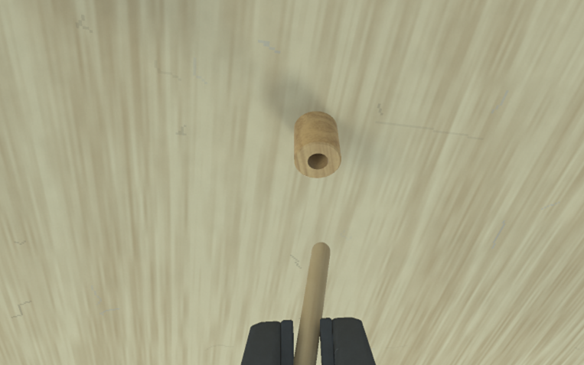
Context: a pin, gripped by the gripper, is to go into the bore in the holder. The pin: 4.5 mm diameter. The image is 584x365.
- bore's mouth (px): (317, 161)
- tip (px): (322, 244)
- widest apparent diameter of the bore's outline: 21 px
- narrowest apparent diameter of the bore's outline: 16 px
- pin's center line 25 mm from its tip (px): (307, 342)
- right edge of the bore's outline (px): (328, 160)
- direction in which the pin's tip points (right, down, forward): [0.10, -0.64, 0.76]
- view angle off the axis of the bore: 40 deg
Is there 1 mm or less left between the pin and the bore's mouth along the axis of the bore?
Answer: no
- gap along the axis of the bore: 20.3 mm
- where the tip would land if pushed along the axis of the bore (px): (318, 187)
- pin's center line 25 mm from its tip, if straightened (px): (328, 340)
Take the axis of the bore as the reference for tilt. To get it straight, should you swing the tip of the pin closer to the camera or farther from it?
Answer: farther
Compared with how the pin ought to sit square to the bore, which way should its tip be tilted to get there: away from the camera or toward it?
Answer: Away from the camera
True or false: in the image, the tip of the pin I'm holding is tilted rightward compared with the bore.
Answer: True
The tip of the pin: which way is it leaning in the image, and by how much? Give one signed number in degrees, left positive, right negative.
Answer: -10°
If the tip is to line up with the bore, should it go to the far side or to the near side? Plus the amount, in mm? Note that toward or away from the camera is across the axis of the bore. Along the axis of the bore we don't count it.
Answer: near side, 9.2 mm
